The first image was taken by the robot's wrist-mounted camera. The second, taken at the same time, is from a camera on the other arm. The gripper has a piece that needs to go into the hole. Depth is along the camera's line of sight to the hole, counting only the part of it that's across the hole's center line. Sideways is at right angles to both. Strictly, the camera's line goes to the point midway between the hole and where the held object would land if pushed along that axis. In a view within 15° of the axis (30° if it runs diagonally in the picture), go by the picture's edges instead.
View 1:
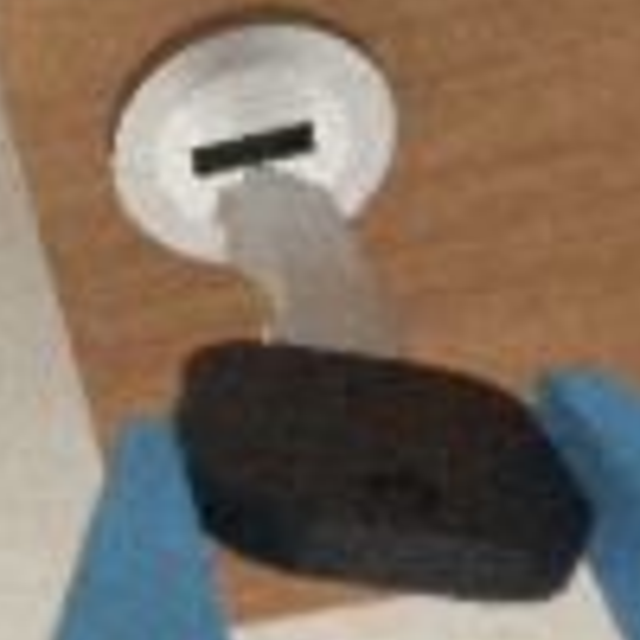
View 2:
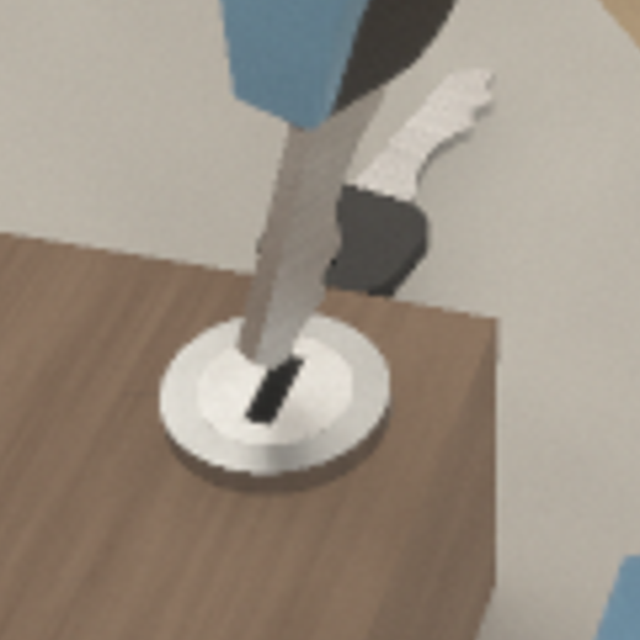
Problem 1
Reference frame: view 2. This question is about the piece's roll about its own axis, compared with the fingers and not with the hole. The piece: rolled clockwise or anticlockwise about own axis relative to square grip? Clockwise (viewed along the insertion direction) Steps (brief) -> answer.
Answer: Across its tip, its midline runs from (263, 346) to (282, 362)
Square in the fingers, that would run from (261, 348) to (284, 360)
So it's rolled about 16° clockwise
So: clockwise

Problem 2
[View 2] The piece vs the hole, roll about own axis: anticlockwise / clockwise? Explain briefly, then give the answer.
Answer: Across its tip, its midline runs from (263, 346) to (282, 362)
Matched to the hole, that would run from (260, 349) to (284, 359)
So it's rolled about 23° clockwise
So: clockwise

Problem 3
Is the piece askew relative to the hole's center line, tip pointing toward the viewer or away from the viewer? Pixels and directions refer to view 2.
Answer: away

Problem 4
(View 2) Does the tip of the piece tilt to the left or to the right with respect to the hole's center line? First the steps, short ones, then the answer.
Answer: Tip at (272, 354)
30 mm back along its center line: (334, 122)
If it were straight, that would be at (243, 94)
The difference has a component of 87.1 px to the right
At about 12.31 px/mm, that's 87.1 / 12.31 = 7.1 mm
Its tail end leans asin(7.1 / 30) = 14° that way, so its tip points to the left
So: left
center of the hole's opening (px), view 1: (252, 150)
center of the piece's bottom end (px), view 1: (261, 181)
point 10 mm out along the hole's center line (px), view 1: (273, 226)
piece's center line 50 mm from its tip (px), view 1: (392, 517)
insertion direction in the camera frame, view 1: [-0.01, -0.70, 0.71]
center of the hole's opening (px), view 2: (274, 388)
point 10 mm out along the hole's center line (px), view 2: (265, 311)
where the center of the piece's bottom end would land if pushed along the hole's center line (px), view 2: (276, 389)
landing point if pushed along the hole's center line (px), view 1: (252, 147)
